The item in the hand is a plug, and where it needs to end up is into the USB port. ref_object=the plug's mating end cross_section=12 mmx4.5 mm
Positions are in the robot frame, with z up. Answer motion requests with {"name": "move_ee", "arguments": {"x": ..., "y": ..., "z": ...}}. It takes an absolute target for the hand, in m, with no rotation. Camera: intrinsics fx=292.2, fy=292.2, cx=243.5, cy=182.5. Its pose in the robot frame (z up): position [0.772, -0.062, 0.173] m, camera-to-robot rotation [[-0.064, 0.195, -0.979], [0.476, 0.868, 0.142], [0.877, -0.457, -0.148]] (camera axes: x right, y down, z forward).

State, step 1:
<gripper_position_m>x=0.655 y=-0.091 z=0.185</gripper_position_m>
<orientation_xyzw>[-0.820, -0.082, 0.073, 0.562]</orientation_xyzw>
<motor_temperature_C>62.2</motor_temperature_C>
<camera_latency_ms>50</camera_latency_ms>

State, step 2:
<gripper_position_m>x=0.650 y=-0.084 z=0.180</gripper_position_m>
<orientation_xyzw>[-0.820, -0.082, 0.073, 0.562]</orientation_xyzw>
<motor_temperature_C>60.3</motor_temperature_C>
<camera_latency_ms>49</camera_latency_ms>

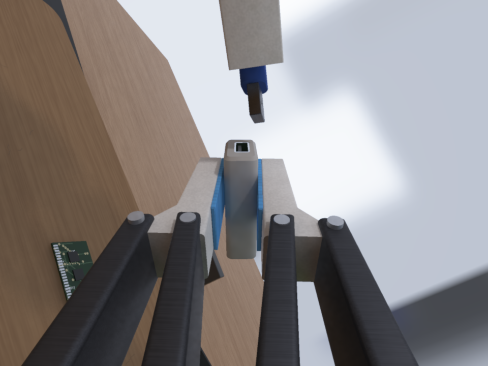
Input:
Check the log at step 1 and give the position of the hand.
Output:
x=0.655 y=-0.091 z=0.185
